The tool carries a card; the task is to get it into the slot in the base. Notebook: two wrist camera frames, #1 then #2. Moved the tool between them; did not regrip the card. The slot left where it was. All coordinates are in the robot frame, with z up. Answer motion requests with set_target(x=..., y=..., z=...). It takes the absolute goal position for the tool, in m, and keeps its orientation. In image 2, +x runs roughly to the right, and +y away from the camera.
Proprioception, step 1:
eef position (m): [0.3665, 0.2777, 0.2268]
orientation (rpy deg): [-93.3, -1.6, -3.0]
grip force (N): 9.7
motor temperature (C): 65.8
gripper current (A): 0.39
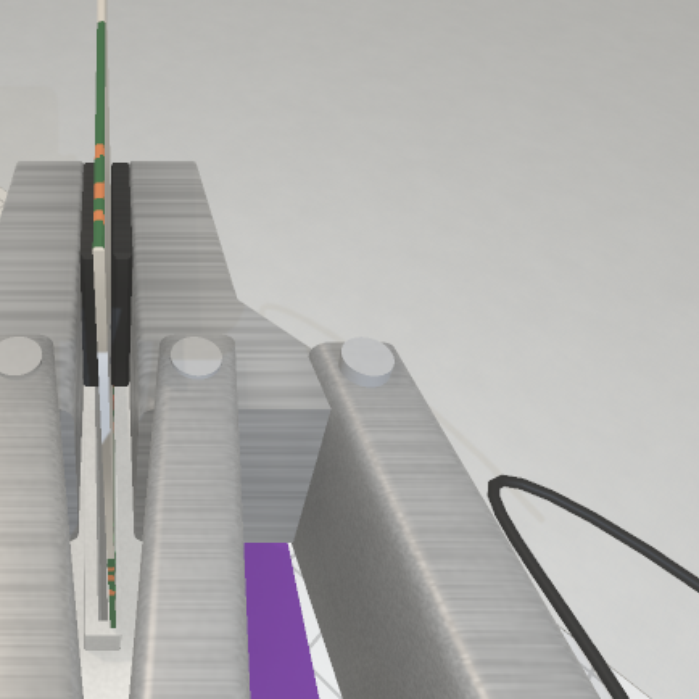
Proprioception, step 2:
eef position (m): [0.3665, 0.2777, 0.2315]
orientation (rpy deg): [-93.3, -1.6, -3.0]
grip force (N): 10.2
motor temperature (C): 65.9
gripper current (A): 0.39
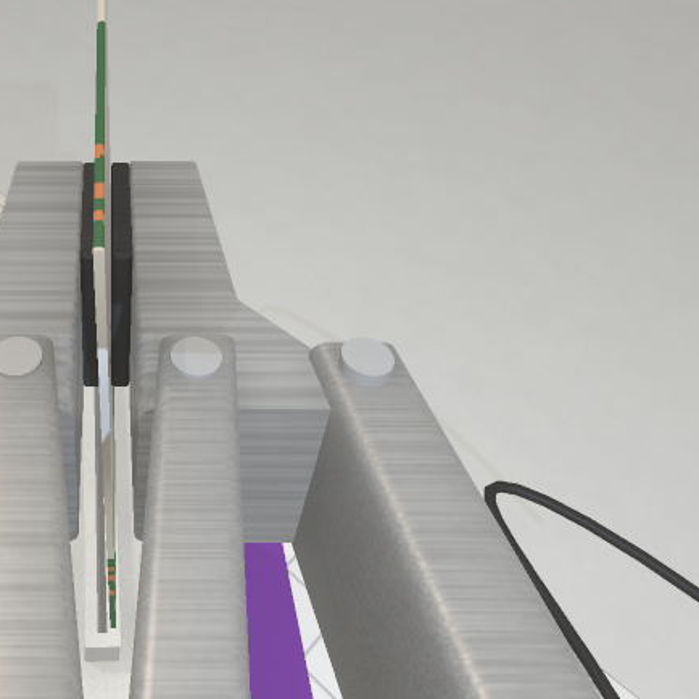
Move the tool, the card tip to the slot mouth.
set_target(x=0.3644, y=0.2793, z=0.2253)
